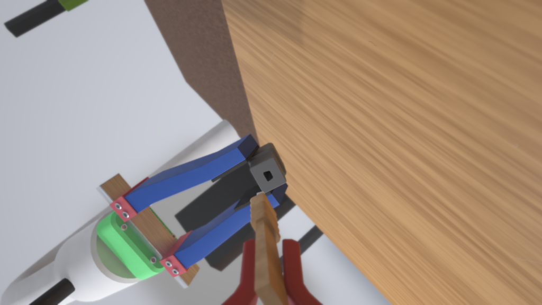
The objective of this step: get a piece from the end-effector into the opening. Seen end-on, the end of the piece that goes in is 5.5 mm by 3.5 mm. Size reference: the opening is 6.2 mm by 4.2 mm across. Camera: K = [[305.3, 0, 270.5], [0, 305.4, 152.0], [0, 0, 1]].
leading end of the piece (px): (262, 196)
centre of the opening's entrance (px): (268, 175)
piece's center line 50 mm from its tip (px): (268, 256)
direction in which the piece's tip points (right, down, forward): [-0.07, -0.25, 0.97]
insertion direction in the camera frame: [-0.05, -0.26, 0.97]
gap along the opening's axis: 0.030 m
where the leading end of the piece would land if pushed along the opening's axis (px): (261, 175)
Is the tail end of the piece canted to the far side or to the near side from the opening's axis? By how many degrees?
0 degrees
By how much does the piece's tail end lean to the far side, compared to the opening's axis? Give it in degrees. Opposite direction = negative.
0
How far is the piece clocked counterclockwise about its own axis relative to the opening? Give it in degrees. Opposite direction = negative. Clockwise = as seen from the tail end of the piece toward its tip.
0
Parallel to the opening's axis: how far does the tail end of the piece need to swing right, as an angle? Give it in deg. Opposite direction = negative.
-1
